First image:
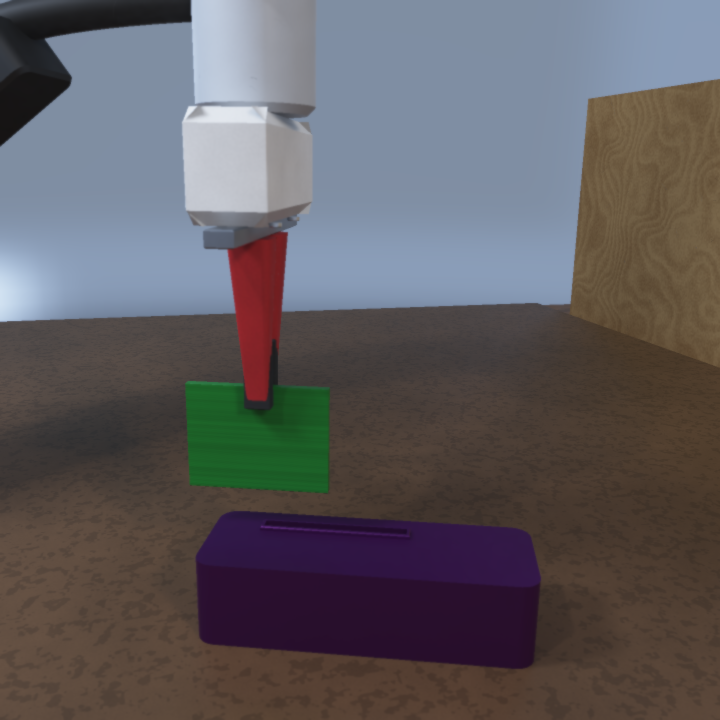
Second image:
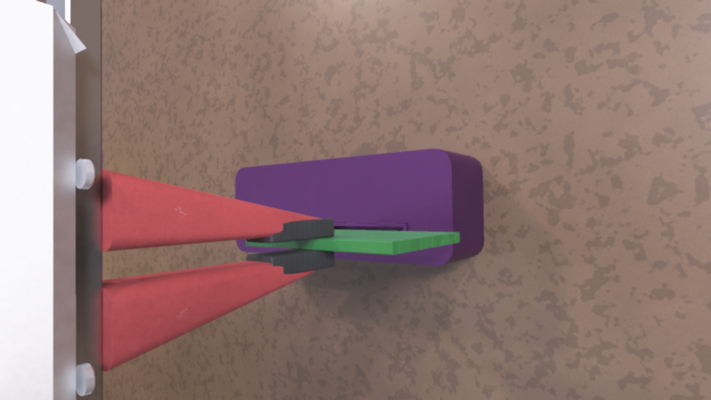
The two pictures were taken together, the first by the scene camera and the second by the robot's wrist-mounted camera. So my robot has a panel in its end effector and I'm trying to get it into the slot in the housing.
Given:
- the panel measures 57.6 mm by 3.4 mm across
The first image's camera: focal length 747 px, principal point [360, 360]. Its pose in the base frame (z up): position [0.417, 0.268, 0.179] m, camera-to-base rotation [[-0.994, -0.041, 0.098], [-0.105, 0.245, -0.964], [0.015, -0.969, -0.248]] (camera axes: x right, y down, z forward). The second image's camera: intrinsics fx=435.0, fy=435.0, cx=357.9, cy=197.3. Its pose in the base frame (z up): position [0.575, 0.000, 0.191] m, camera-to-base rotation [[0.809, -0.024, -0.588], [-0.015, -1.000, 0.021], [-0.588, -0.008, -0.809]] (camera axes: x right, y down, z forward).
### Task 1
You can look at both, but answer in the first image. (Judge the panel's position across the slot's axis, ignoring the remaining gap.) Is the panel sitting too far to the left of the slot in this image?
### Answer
Yes
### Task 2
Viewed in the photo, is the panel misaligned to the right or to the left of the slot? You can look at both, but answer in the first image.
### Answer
Left
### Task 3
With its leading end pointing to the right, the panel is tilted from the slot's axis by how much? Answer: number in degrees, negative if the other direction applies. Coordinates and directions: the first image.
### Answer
0
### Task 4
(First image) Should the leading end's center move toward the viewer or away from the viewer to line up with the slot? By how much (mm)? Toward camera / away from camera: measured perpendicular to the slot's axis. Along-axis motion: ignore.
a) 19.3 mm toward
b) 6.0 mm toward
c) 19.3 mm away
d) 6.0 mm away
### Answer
b
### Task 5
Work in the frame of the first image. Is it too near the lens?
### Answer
No
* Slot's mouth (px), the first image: [335, 527]
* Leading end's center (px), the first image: [259, 487]
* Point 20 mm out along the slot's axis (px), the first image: [335, 482]
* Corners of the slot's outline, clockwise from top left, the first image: [266, 520], [407, 529], [406, 534], [264, 525]
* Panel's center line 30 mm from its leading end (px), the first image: [257, 418]
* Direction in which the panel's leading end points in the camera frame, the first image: [-0.02, 0.97, 0.25]
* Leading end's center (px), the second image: [387, 235]
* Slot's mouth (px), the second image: [346, 231]
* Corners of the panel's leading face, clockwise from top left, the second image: [329, 229], [459, 232], [459, 242], [329, 237]
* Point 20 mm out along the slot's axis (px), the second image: [316, 233]
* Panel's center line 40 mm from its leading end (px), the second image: [317, 243]
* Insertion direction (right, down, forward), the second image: [0.59, 0.01, 0.81]
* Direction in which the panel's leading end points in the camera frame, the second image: [0.59, 0.01, 0.81]
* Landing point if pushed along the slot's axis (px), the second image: [408, 232]
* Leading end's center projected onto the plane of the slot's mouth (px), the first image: [259, 522]
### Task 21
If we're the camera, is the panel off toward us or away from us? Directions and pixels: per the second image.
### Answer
toward us
